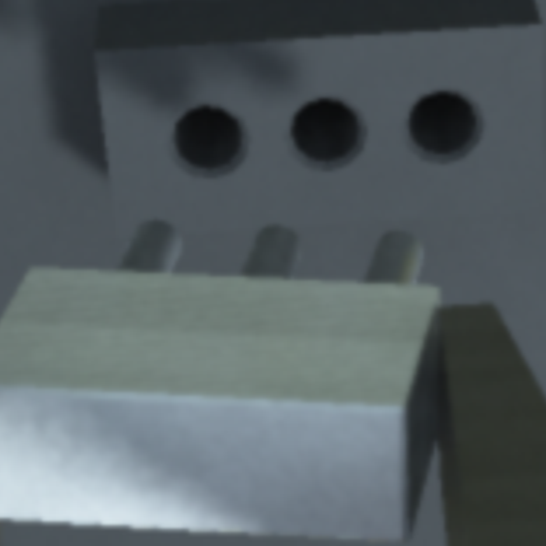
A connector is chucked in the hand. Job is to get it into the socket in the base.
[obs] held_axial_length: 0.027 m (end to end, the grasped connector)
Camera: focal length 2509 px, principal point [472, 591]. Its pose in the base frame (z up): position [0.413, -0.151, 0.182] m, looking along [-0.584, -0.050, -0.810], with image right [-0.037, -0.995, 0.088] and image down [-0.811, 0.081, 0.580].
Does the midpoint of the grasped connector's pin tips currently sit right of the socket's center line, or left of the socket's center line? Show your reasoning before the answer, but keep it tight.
Leading end at [278, 246], socket at [325, 133]
Gap along the axis ≈ 11.2 mm
Pushed straight in, it lands at [274, 170]
Its miss has a component of 54.0 px left
Scale that way ≈ 14.65 px/mm
Offset = 54.0 / 14.65 = 3.7 mm
=> left

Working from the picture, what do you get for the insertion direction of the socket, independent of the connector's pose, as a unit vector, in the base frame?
[0.00, 0.00, -1.00]

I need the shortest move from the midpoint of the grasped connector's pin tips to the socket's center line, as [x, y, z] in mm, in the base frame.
[2.5, -3.7, 0.0]

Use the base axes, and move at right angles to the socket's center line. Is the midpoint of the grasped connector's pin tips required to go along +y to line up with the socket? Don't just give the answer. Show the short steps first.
Move right ≈ 3.7 mm, along [-0.01, -1.00, 0.00]
Move farther from the camera ≈ -2.5 mm, along [-1.00, 0.01, 0.00]
y: 3.7 × -1.0 + -2.5 × 0.01 = -3.7 mm
=> no

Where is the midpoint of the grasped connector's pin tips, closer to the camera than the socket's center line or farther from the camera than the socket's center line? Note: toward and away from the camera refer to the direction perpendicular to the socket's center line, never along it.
farther

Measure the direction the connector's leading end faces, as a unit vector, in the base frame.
[-0.01, -0.22, -0.98]

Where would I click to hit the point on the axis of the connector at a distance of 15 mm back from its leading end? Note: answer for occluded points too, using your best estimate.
[230, 362]

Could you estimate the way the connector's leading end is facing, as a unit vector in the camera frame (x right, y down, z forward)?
[0.13, -0.58, 0.81]

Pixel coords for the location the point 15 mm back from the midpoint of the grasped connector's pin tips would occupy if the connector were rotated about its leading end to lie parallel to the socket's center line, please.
[284, 363]

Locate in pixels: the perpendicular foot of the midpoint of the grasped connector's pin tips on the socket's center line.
[332, 207]
